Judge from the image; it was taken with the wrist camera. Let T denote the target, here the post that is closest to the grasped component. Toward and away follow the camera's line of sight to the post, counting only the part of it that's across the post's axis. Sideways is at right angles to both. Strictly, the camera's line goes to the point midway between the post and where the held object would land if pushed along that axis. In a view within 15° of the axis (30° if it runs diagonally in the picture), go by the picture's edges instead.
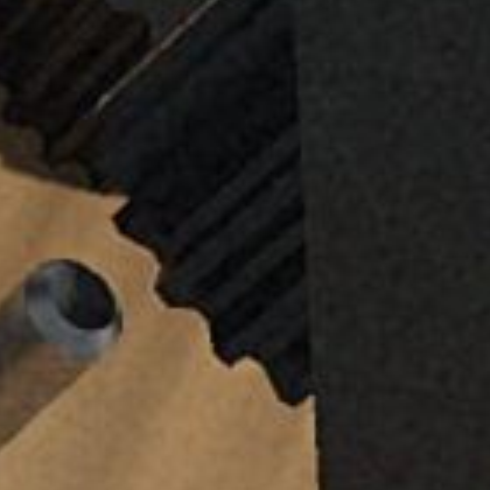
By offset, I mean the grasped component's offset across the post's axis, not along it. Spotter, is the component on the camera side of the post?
No

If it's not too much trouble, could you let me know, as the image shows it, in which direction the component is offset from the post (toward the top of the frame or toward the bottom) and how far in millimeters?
Toward the bottom of the frame, 4.7 mm

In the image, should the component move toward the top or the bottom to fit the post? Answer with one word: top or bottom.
top

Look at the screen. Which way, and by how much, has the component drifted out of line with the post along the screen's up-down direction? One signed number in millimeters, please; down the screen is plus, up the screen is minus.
+4.7 mm

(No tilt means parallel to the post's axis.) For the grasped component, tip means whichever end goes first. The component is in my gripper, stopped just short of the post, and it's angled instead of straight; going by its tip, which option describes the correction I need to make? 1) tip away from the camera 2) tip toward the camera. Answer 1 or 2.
1
